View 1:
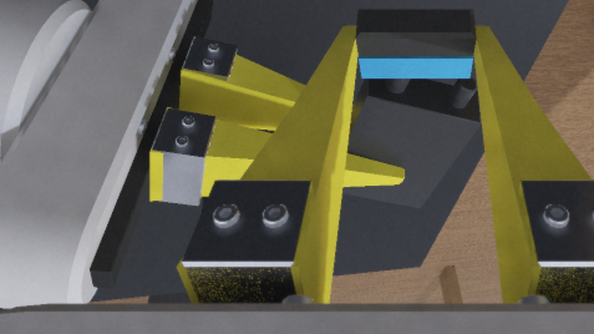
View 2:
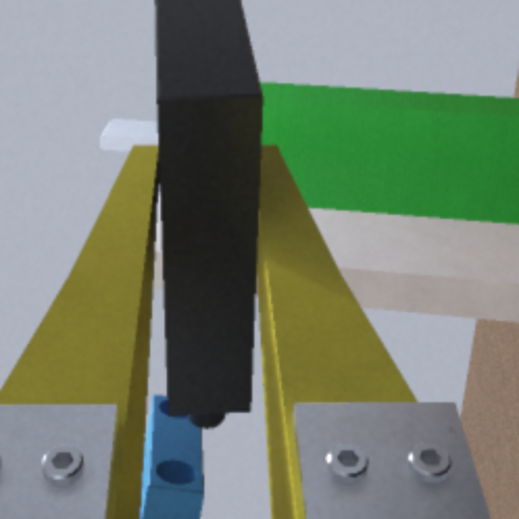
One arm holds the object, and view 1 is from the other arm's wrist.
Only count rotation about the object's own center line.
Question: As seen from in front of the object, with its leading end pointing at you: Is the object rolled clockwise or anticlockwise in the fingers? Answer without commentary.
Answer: Clockwise
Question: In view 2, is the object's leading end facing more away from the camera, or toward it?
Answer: Away
